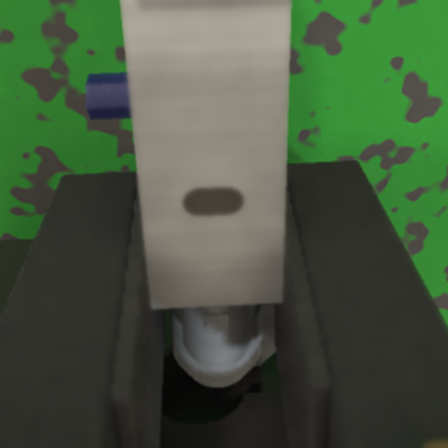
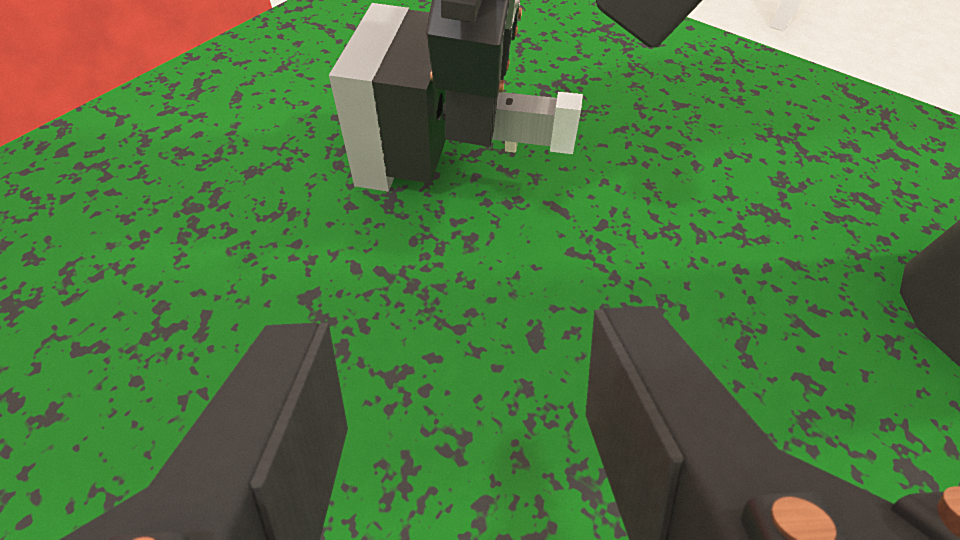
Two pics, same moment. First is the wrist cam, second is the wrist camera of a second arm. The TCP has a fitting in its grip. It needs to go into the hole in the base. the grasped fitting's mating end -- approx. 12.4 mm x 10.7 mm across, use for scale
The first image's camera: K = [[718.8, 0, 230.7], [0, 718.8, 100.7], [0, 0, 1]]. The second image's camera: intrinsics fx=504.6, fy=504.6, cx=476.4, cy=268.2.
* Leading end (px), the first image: (218, 361)
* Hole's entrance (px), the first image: (198, 378)
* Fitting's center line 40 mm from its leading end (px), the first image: (208, 71)
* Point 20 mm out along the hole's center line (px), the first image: (190, 250)
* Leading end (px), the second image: (444, 110)
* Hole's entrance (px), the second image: (440, 106)
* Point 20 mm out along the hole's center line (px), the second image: (480, 112)
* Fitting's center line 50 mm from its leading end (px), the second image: (546, 121)
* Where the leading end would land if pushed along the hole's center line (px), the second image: (439, 109)
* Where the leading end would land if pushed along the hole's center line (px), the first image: (218, 376)

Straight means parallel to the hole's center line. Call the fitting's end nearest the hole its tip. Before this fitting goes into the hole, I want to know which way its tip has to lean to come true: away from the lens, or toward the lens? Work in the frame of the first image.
Toward the lens

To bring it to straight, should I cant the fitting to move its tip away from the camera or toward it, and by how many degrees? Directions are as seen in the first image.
Tip toward the camera, 3°

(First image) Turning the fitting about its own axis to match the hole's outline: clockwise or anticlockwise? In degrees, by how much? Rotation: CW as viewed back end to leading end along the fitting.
0 degrees

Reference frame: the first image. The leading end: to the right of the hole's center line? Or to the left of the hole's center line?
Right

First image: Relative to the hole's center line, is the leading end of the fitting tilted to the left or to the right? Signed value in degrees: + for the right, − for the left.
0
